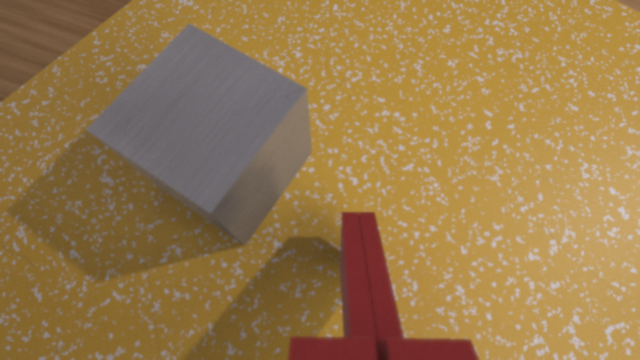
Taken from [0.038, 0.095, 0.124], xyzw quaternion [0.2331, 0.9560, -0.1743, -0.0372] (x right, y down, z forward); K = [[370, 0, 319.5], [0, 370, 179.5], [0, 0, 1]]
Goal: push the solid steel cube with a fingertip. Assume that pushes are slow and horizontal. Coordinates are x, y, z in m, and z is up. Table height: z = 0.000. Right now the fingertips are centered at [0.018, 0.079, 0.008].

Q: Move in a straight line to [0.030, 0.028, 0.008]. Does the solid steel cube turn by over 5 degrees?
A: Yes.

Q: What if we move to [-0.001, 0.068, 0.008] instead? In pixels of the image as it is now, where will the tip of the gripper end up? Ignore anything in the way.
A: [390, 183]
